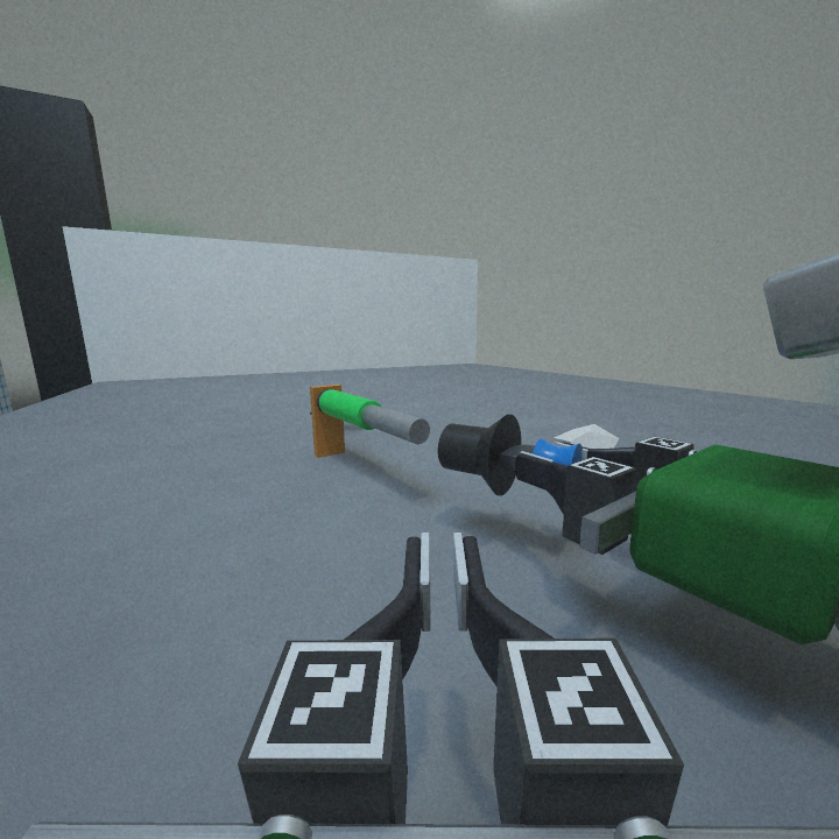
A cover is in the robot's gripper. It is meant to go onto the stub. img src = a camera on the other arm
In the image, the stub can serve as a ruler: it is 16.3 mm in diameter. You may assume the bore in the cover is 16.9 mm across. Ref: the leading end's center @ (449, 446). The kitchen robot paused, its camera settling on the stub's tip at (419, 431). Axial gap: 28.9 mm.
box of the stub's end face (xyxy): [409, 418, 430, 444]
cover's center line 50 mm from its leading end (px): (535, 459)
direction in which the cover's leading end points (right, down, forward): [-0.81, -0.10, 0.57]
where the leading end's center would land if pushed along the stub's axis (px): (420, 435)
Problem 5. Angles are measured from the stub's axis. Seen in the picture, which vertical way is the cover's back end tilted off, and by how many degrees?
Up, 8.7°
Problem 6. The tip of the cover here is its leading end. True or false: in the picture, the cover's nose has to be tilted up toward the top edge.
True
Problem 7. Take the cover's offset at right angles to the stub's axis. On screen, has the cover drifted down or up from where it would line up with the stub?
Down
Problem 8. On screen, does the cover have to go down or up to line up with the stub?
Up
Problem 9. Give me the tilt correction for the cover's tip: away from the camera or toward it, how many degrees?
Away from the camera, 17.0°
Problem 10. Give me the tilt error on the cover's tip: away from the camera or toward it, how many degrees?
Toward the camera, 17.0°
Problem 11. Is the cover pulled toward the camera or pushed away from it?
pushed
